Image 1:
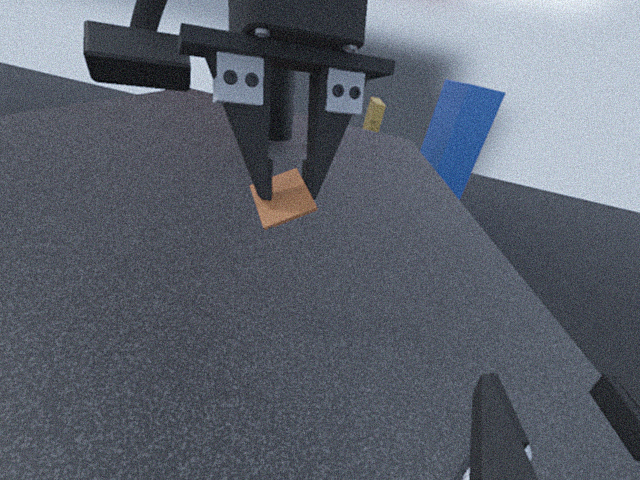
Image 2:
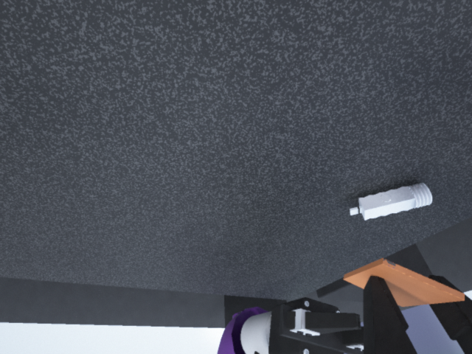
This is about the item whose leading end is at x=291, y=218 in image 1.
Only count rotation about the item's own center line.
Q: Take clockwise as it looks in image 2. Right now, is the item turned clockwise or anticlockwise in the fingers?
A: clockwise

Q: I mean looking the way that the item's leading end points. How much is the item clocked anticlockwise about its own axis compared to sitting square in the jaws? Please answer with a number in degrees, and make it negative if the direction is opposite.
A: -25

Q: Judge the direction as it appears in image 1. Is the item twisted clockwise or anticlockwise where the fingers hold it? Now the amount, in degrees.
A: 25 degrees anticlockwise

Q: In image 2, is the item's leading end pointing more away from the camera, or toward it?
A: away

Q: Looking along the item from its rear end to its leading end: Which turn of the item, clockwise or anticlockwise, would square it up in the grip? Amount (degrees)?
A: 25 degrees anticlockwise
